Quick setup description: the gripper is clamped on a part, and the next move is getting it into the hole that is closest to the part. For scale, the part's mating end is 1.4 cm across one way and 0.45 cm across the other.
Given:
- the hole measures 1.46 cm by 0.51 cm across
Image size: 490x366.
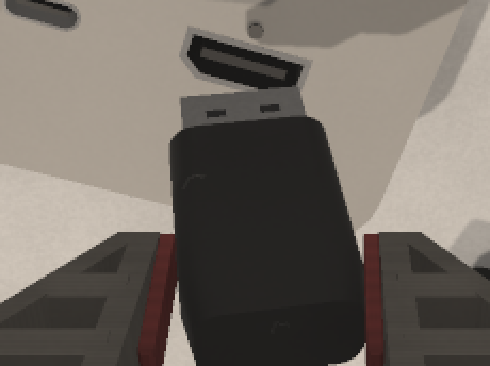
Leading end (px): [240, 106]
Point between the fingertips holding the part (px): [270, 251]
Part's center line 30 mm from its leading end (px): [271, 283]
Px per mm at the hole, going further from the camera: 6.9
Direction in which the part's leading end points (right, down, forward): [-0.17, -0.50, 0.85]
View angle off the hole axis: 28°
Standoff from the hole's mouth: 9.9 mm
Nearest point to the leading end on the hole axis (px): [240, 105]
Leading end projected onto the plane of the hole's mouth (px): [243, 67]
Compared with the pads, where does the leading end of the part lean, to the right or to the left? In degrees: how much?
Left, 10°
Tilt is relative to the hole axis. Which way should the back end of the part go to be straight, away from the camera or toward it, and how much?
Toward the camera, 4 degrees.
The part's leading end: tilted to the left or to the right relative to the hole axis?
Left
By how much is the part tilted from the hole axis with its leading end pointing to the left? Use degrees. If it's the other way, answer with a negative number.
8
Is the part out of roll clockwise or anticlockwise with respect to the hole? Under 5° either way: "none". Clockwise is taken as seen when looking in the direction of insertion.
Anticlockwise
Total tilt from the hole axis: 9°
